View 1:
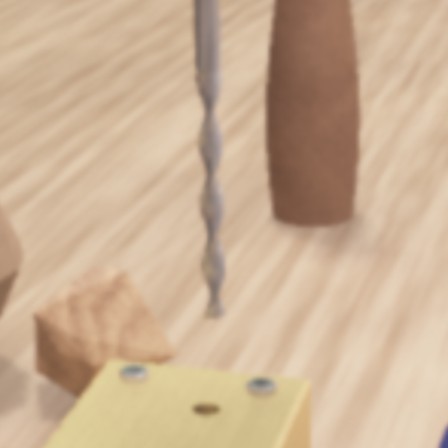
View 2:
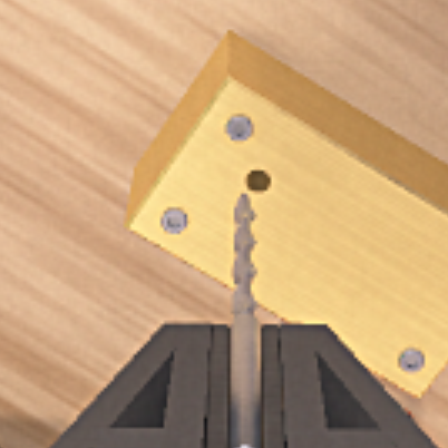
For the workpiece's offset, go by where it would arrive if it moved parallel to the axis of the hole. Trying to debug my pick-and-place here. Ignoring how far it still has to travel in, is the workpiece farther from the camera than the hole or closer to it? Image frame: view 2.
Closer
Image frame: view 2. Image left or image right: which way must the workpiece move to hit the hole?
Image right
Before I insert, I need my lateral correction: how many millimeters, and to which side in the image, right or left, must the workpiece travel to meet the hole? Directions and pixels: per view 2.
2 mm, right
